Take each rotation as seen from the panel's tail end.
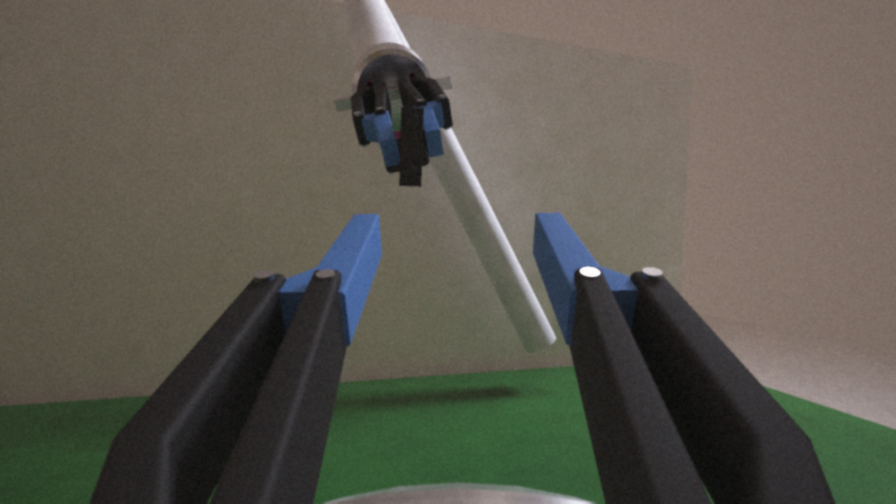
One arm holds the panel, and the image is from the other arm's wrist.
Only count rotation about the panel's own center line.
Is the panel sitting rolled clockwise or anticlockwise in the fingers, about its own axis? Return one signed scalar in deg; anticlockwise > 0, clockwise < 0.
14
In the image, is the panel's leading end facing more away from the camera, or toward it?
Toward
